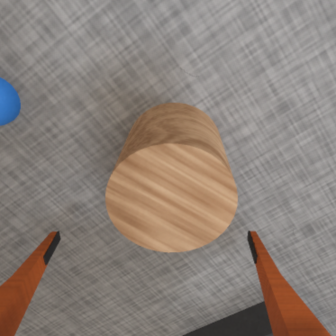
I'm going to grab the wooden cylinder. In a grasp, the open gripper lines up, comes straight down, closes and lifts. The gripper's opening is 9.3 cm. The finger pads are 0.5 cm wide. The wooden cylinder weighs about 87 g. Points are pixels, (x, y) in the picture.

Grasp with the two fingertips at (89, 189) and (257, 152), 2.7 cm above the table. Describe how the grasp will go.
It's held firmly, and lifts cleanly.
